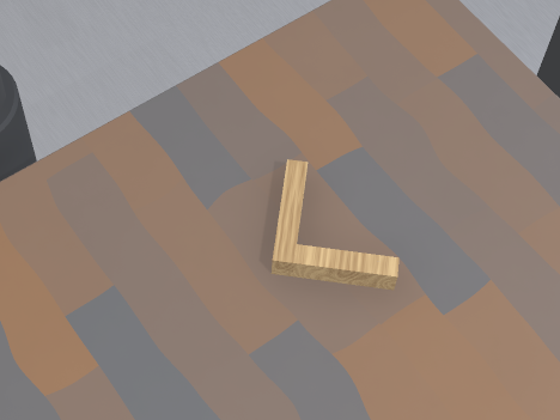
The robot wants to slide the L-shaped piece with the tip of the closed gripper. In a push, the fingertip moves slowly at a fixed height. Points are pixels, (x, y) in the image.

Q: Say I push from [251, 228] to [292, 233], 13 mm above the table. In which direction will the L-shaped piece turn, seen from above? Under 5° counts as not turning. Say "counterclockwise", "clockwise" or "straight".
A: straight
